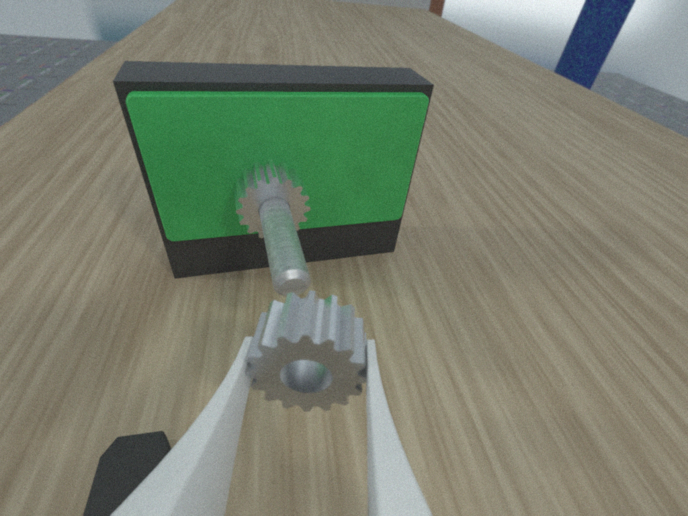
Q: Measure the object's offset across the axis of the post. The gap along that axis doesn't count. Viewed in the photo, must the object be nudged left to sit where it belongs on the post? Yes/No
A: Yes
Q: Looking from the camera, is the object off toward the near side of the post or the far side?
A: Near side
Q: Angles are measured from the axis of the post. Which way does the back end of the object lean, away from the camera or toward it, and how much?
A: Toward the camera, 9 degrees.
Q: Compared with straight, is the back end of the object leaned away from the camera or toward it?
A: Toward the camera
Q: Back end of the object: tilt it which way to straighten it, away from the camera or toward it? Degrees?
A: Away from the camera, 9°
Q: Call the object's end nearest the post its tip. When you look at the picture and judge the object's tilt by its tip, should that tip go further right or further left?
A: The tip should go further left.
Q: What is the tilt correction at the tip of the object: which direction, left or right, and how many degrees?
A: Left, 17°
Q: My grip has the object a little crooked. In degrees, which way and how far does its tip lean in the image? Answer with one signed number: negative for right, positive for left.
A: -17°
